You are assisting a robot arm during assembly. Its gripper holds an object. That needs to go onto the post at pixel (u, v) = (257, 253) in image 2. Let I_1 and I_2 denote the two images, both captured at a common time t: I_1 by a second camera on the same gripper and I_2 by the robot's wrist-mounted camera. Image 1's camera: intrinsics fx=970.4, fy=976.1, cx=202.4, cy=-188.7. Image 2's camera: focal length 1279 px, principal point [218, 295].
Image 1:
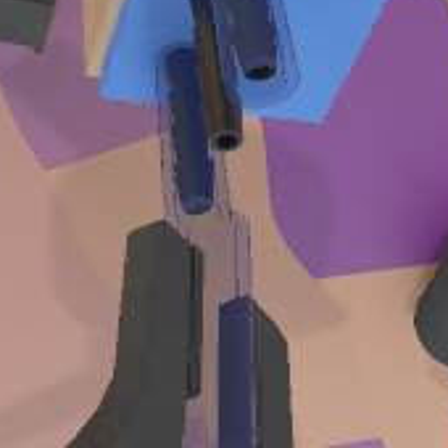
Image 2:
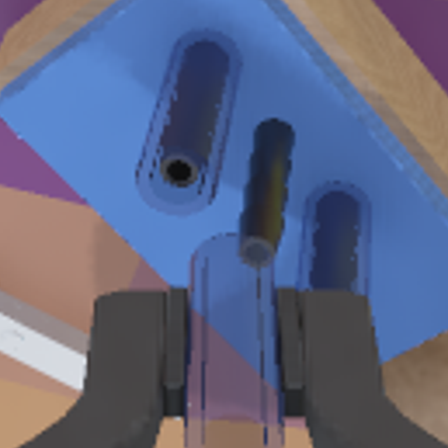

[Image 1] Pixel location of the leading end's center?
[213, 226]
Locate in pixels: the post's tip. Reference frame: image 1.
[226, 141]
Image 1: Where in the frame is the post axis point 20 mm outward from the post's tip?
[245, 284]
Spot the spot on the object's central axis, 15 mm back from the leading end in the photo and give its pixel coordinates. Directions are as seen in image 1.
[211, 341]
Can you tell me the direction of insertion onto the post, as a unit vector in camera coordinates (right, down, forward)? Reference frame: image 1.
[-0.09, -0.57, 0.82]
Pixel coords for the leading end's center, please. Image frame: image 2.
[231, 267]
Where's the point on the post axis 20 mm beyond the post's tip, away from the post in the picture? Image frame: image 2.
[241, 362]
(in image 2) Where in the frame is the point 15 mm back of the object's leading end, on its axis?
[232, 348]
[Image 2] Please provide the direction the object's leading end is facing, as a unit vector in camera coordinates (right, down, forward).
[0.00, -0.57, 0.82]
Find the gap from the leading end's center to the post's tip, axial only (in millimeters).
9.5
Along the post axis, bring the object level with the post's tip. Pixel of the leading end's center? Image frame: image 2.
[239, 219]
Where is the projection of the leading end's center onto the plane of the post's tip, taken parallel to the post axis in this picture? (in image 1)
[206, 163]
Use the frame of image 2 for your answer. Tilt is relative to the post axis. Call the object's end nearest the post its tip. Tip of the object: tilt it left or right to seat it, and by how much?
Right by 5.9°
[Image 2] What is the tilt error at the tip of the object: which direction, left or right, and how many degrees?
Left, 5.9°
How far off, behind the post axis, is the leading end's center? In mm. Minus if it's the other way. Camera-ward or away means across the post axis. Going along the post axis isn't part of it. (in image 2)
-4.5
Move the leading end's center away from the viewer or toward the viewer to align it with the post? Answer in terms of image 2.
away
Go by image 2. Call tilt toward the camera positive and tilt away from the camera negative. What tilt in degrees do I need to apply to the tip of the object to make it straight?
+4.3°
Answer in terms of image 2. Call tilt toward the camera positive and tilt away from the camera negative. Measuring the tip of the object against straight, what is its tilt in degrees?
-4.3°
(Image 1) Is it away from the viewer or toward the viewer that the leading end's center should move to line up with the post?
toward
